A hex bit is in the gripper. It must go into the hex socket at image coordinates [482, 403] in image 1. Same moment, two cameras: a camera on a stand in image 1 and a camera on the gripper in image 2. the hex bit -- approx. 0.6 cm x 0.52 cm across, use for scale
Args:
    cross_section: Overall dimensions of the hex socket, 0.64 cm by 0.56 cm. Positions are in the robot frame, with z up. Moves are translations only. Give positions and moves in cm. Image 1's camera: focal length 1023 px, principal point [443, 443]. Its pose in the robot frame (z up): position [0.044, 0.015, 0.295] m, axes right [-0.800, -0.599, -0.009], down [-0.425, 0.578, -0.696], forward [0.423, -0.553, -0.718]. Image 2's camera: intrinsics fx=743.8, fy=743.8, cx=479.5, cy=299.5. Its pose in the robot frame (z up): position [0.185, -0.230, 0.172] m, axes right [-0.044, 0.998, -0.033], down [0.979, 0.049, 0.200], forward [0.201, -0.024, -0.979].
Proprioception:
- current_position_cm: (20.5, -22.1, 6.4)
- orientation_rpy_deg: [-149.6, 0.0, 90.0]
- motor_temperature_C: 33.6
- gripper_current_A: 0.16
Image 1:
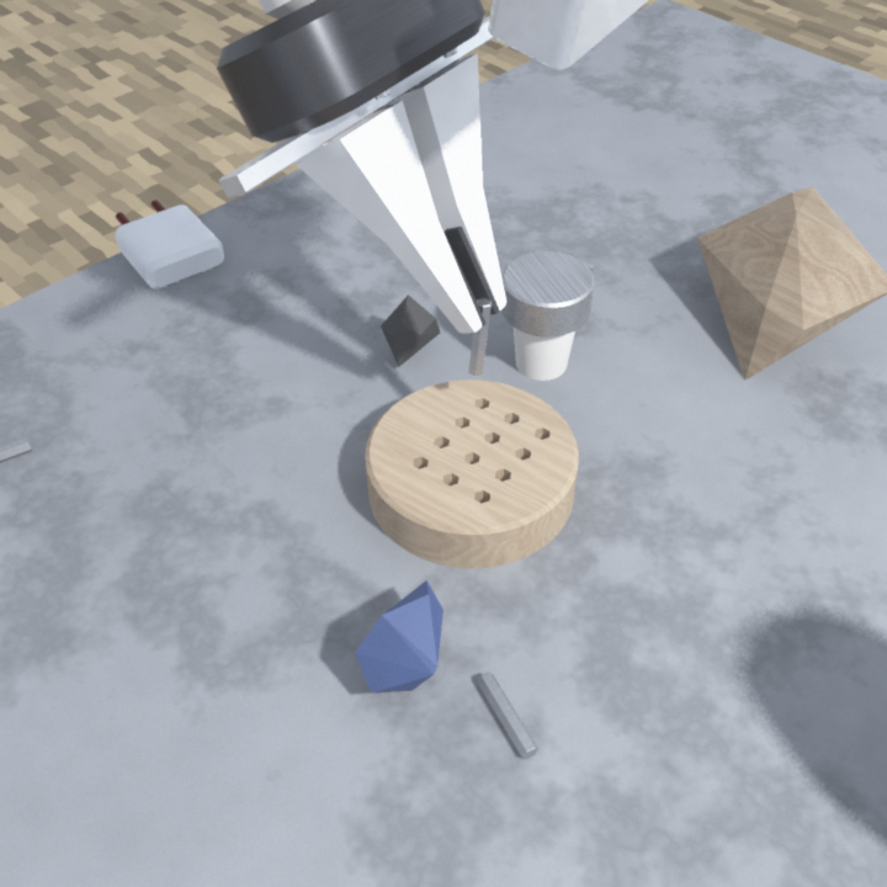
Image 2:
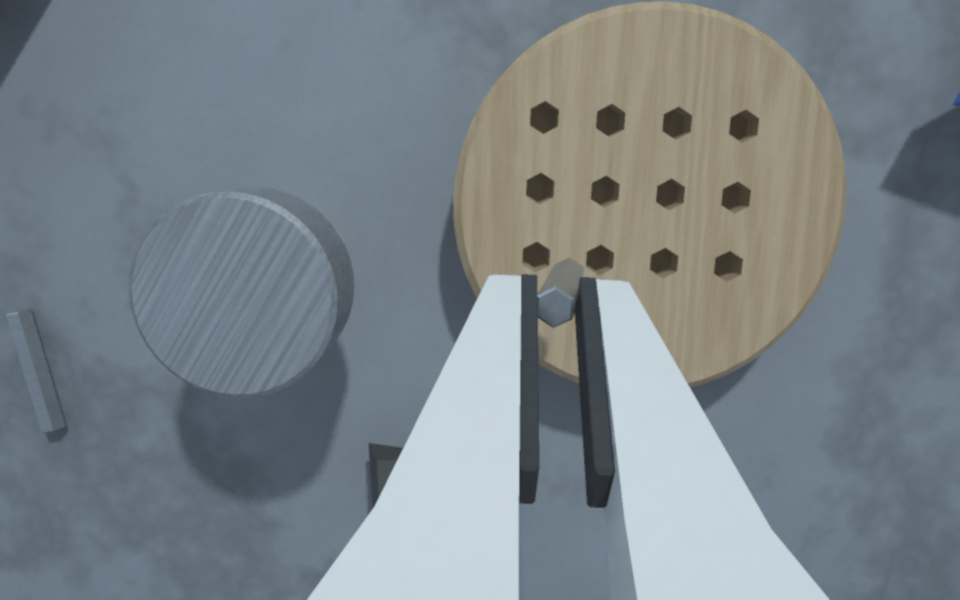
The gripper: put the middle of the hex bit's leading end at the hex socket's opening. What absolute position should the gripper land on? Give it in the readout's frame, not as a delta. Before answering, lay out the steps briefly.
Now at (20.5, -22.1, 6.4)
Move by (0.0, -0.5, -2.0)
x: 20.5 + 0.0 = 20.5
y: -22.1 - 0.5 = -22.6
z: 6.4 - 2.0 = 4.4
Final answer: (20.5, -22.6, 4.4)
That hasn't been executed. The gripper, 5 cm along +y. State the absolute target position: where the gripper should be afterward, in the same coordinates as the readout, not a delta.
(20.5, -17.1, 6.4)
